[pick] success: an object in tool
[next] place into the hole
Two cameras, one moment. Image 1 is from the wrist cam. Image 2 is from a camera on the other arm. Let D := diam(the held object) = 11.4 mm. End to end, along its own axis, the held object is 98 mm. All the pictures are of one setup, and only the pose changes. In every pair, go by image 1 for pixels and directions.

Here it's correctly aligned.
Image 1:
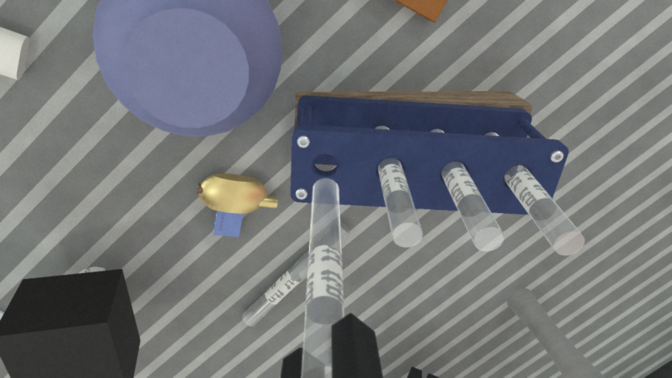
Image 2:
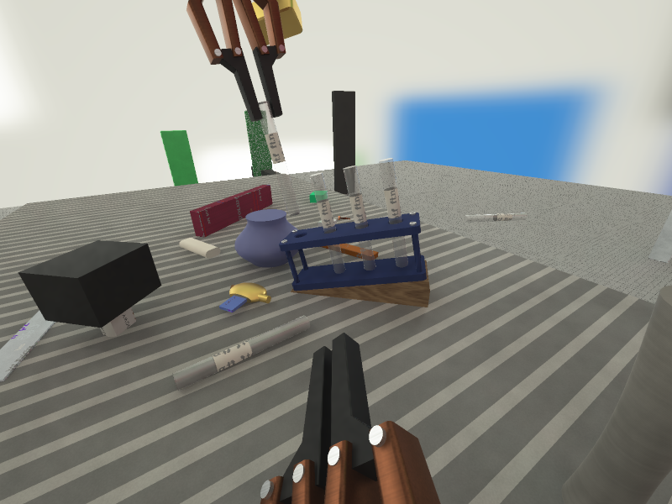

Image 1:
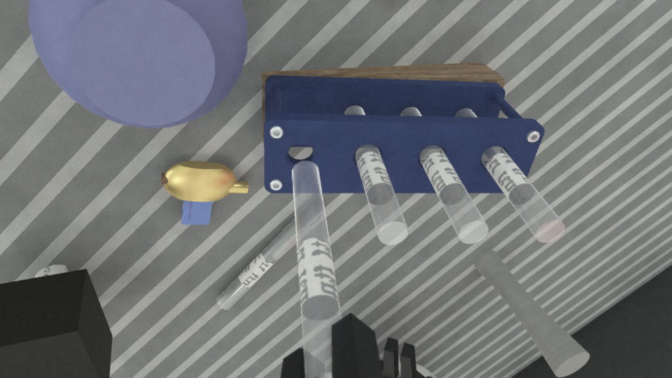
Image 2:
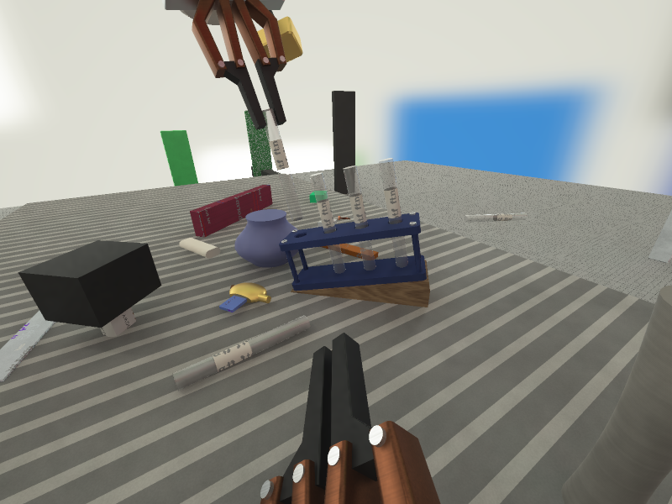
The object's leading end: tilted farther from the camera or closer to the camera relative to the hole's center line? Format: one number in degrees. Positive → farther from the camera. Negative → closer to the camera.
0
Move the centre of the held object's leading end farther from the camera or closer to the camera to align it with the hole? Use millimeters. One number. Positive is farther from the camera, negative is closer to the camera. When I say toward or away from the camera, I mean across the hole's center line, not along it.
2
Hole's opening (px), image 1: x=301, y=156
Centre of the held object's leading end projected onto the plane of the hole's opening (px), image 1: x=303, y=151

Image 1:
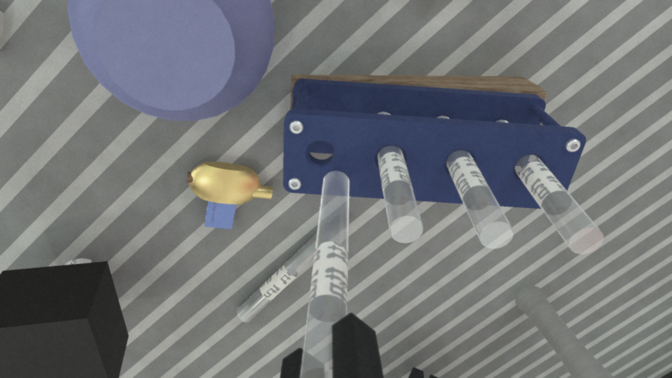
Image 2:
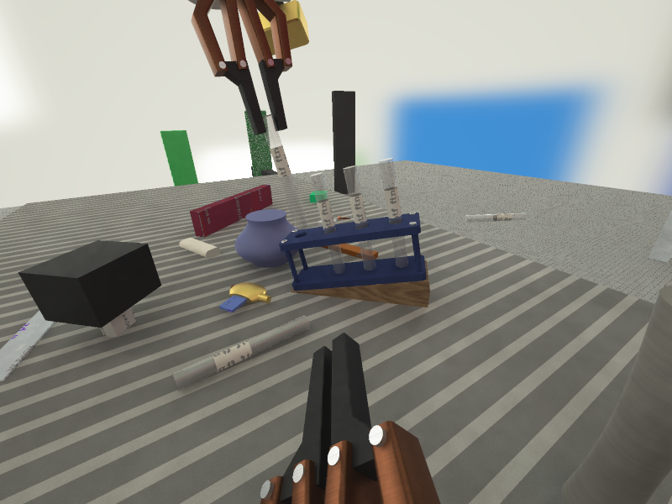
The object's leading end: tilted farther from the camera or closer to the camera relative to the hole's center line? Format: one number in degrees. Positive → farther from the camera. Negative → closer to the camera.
-1
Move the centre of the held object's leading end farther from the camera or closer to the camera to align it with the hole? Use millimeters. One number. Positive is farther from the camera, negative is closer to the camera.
-8
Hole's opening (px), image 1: x=321, y=154
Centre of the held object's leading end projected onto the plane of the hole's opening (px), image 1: x=336, y=170
